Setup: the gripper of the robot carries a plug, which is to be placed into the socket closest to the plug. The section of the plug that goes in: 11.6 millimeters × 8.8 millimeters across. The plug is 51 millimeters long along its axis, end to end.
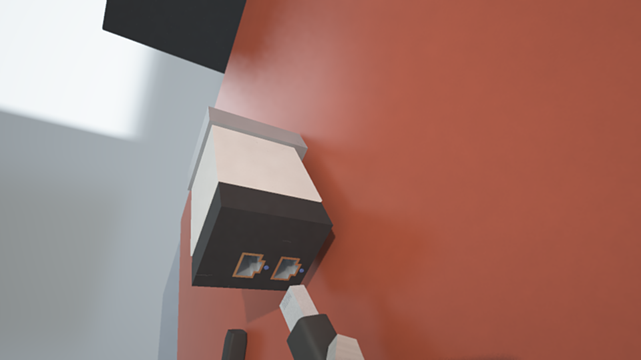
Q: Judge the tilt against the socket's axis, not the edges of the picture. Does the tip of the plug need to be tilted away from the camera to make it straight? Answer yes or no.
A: yes

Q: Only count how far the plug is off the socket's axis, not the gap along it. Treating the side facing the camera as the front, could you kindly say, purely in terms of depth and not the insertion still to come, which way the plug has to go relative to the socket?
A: Toward the back

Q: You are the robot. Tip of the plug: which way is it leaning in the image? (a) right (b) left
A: b
